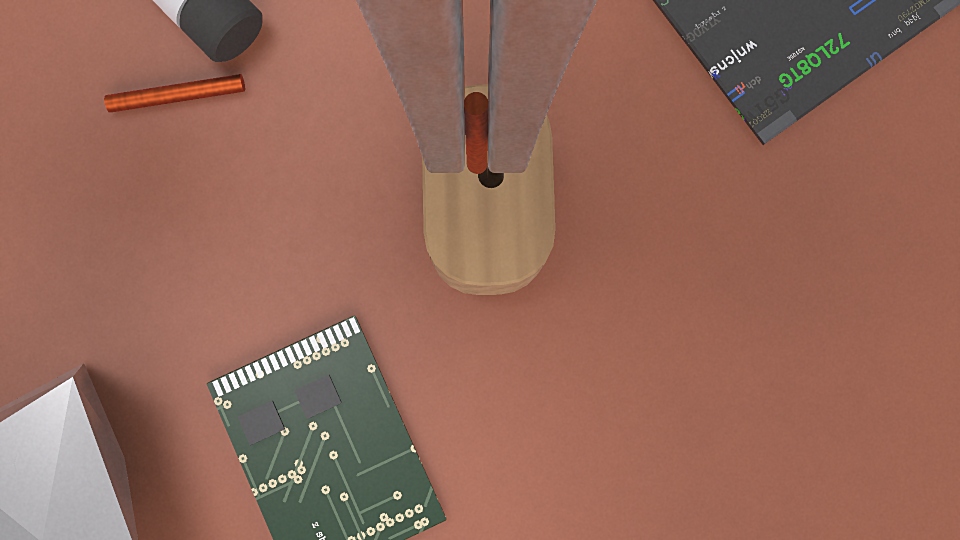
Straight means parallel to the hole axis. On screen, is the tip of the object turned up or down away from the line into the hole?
down
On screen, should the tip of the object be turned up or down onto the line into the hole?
up
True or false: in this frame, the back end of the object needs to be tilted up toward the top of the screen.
False
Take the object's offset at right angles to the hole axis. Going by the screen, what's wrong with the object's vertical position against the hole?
It's high
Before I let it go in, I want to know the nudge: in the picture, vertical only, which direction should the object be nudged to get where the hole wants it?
Down
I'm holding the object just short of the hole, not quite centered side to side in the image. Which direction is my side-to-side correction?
Rightward.
